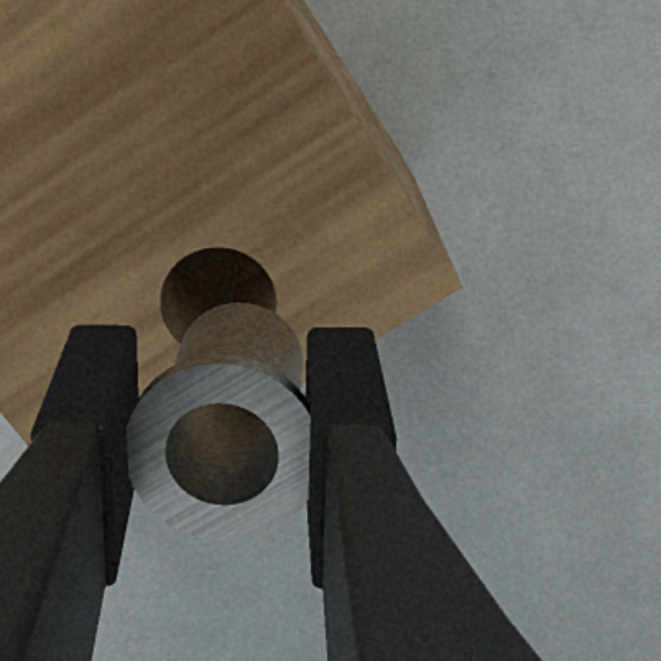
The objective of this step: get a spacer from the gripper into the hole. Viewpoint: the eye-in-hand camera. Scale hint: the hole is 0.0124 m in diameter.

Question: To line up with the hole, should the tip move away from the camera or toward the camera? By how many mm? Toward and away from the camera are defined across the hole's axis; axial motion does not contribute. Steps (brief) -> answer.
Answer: Tip at (240, 361), hole at (218, 303)
Gap along the axis ≈ 12.1 mm
Pushed straight in, it lands at (242, 318)
Its miss has a component of 12.9 px away from the camera
Scale that way ≈ 8.86 px/mm
Offset = 12.9 / 8.86 = 1.5 mm
Final answer: 1.5 mm toward
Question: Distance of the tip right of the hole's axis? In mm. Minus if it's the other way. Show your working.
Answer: Tip at (240, 361), hole at (218, 303)
Gap along the axis ≈ 12.1 mm
Pushed straight in, it lands at (242, 318)
Its miss has a component of 25.4 px right
Scale that way ≈ 9.42 px/mm
Offset = 25.4 / 9.42 = 2.7 mm
Final answer: 2.7
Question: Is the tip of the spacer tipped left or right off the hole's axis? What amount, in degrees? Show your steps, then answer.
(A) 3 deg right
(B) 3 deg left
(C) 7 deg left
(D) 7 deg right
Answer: Tip at (240, 361)
20 mm back along its center line: (222, 453)
If it were straight, that would be at (236, 453)
The difference has a component of 14.7 px left
At about 12.03 px/mm, that's 14.7 / 12.03 = 1.2 mm
Its tail end leans asin(1.2 / 20) = 3° that way, so its tip points right
Final answer: A
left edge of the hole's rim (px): (159, 299)
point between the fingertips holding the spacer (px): (222, 396)
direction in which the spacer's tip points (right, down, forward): [0.08, -0.40, 0.91]
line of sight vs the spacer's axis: 23 deg
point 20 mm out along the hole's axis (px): (211, 377)
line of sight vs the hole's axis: 20 deg
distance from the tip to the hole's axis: 3.1 mm
